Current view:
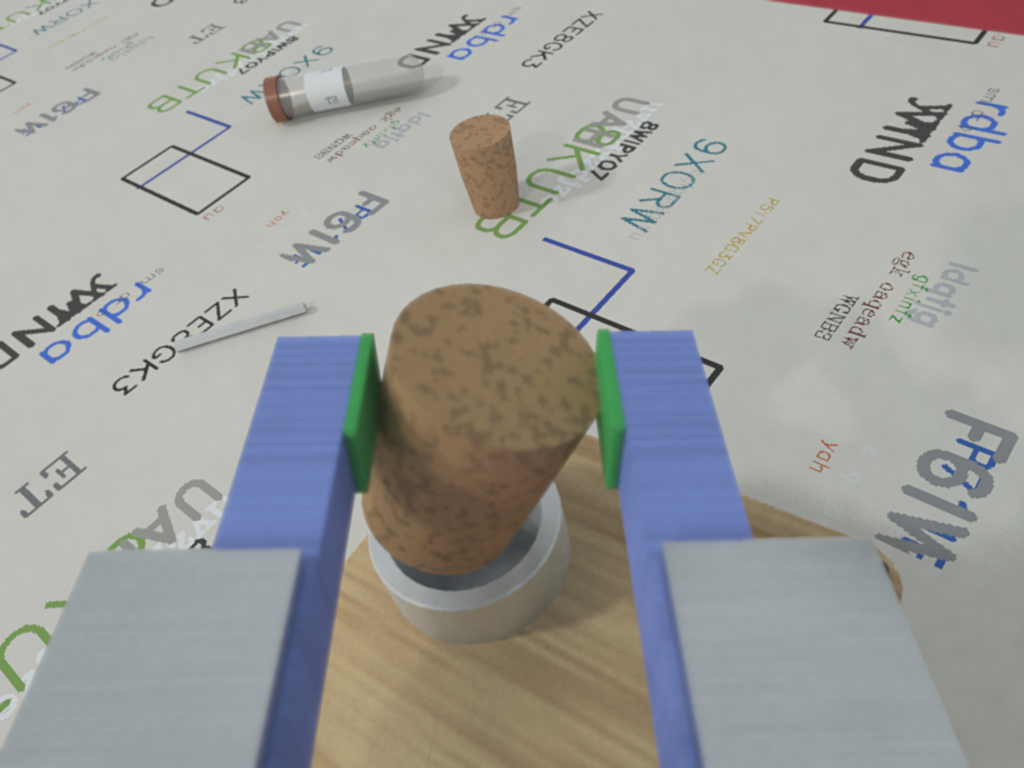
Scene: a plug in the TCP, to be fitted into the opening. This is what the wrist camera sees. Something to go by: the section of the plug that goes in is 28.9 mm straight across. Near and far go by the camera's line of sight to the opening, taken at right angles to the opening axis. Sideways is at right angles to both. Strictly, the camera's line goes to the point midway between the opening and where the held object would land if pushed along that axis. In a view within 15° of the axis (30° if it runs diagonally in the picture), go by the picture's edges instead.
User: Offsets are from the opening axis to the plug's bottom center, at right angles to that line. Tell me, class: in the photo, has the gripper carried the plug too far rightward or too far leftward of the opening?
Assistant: It has carried it too far leftward.
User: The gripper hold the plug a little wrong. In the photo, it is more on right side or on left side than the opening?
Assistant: Left side
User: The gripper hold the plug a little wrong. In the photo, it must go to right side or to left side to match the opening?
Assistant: Right side
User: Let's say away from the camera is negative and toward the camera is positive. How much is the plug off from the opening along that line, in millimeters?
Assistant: +5.6 mm
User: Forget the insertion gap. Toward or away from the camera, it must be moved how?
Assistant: Away from the camera
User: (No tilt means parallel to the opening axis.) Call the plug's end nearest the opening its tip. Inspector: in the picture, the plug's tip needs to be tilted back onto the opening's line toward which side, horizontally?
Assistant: Right
